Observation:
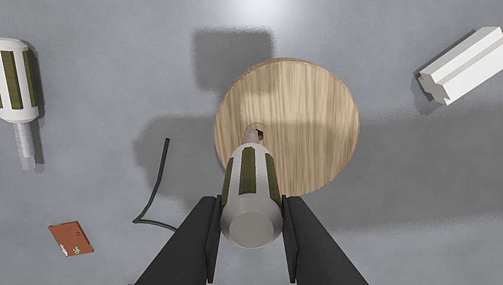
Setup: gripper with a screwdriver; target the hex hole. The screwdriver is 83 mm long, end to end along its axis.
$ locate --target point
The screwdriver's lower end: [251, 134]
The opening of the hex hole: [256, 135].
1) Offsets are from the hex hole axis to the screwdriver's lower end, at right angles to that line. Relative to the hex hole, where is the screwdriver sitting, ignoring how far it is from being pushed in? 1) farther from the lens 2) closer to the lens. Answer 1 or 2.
2
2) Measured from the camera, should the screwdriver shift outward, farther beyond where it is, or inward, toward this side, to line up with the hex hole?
Outward
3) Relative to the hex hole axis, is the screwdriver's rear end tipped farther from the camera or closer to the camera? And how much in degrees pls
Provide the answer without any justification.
closer, 1°
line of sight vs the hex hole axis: 21°
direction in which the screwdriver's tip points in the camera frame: [0.00, -0.36, 0.93]
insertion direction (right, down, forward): [-0.01, -0.39, 0.92]
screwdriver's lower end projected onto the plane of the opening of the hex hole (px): [251, 132]
